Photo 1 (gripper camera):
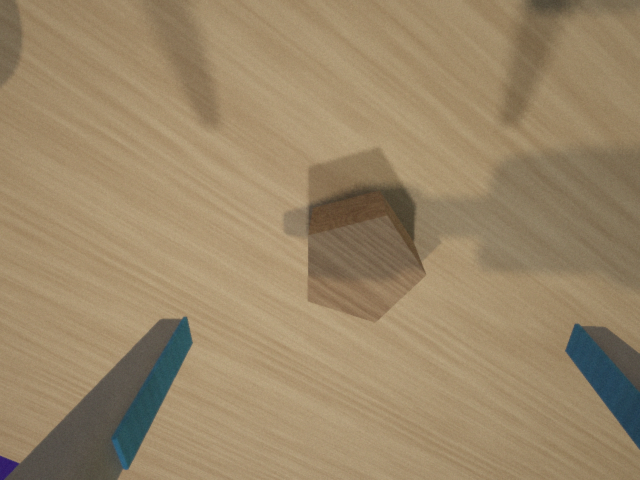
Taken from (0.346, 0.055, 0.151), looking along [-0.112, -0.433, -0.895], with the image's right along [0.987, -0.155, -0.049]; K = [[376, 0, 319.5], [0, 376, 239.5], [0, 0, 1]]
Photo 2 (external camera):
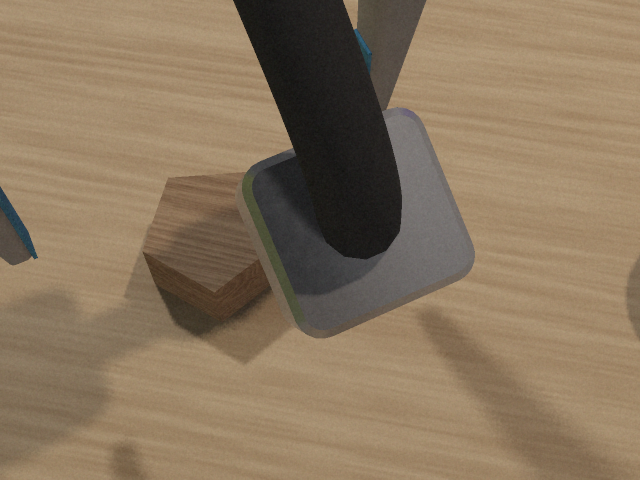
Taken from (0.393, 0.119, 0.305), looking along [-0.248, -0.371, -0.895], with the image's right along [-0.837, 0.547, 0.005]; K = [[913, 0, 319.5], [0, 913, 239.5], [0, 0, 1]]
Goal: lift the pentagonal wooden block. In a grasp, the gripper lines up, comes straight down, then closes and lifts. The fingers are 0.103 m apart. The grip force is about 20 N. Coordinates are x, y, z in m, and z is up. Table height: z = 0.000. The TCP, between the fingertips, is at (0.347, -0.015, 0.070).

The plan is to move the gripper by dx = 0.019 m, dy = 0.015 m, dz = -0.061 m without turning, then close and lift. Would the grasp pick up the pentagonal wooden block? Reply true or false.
false

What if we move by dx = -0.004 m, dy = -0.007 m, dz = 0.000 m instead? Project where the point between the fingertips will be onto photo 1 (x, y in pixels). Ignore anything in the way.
(361, 354)

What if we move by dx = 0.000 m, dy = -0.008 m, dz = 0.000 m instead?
(377, 356)

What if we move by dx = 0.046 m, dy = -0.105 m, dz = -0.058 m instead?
(473, 408)
